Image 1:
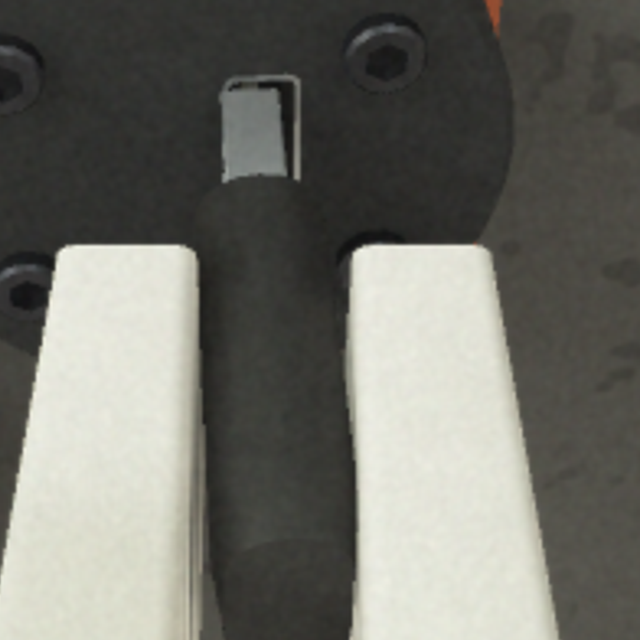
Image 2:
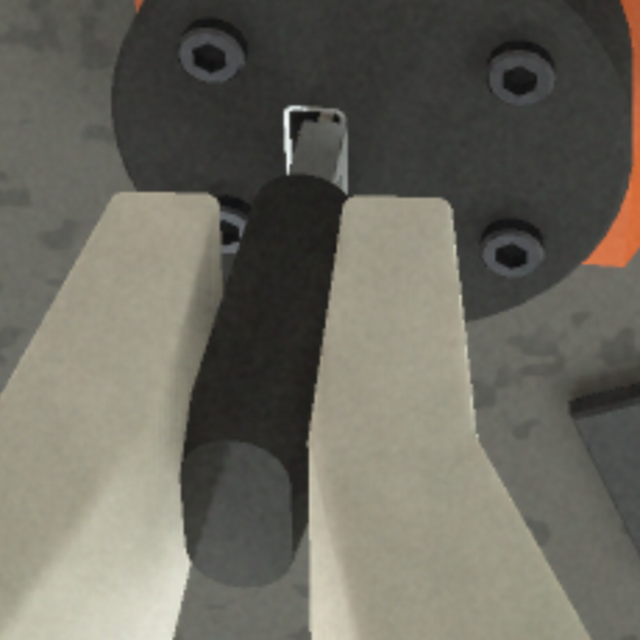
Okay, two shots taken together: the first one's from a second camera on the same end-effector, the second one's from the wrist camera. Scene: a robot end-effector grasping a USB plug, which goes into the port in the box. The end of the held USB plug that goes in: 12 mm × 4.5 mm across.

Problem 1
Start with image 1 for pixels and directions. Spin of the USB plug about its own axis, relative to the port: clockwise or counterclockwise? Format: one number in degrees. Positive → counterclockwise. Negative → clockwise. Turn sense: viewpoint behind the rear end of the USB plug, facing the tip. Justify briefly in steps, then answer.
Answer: Across its tip, its midline runs from (222, 144) to (278, 142)
Matched to the port, that would run from (222, 144) to (278, 142)
So it's rolled about 0°
Answer: 0

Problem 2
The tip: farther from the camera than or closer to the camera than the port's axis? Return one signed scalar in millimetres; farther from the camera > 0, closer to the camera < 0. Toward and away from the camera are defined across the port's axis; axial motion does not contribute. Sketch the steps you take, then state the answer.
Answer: Image 1: tip at (250, 143), port at (262, 143)
Image 2: tip at (326, 170), port at (316, 160)
Let g be the gap along the axis, d the offset away from image 1's camera, and s the offset to the right in image 1
s ≈ -1.0 mm
In image 1 it looks -0.1 mm out along the axis: 0.63 g + 0.77 d = -0.1
In image 2 it looks 0.7 mm out along the axis: 0.67 g - 0.7 d + 0.24 s = 0.7
Solving: g = 0.7 mm, d = -0.7 mm
Answer: -0.7

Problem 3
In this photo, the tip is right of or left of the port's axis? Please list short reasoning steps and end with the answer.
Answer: Tip at (250, 143), port at (262, 143)
Gap along the axis ≈ 0.7 mm
Pushed straight in, it lands at (249, 138)
Its miss has a component of 12.2 px left
Scale that way ≈ 12.38 px/mm
Offset = 12.2 / 12.38 = 1.0 mm
Answer: Left

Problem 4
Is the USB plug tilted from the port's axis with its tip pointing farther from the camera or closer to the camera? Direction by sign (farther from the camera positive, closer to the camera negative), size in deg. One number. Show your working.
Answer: Tip at (250, 143)
30 mm back along its center line: (275, 446)
If it were straight, that would be at (285, 423)
The difference has a component of 23.3 px farther from the camera
At about 9.82 px/mm, that's 23.3 / 9.82 = 2.4 mm
Its rear end leans asin(2.4 / 30) = 5° that way, so its tip points closer to the camera
Answer: -5

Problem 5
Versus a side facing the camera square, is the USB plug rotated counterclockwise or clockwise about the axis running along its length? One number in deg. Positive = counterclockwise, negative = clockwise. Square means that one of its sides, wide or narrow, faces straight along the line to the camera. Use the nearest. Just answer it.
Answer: -3

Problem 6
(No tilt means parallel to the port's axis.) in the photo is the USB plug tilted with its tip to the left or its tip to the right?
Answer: right

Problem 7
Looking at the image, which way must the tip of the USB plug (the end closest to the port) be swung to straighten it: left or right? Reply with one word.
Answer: left
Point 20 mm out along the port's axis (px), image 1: (285, 317)
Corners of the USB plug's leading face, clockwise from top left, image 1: (220, 88), (278, 86), (277, 194), (223, 197)
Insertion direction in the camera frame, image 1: [-0.09, -0.65, 0.76]
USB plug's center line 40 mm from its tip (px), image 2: (243, 489)
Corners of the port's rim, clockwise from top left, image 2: (288, 109), (340, 113), (343, 210), (293, 206)
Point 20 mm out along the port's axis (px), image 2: (275, 310)
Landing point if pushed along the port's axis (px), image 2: (327, 166)
